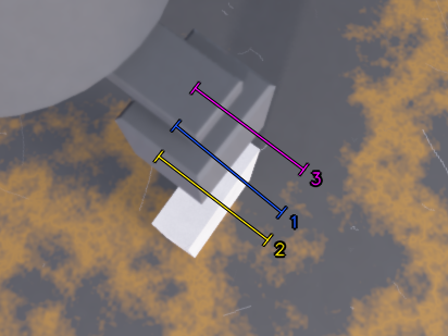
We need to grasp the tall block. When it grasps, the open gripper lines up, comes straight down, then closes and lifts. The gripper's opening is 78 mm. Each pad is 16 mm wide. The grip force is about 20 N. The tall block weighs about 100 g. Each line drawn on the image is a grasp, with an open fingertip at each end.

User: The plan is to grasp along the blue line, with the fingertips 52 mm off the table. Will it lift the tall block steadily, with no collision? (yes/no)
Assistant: yes
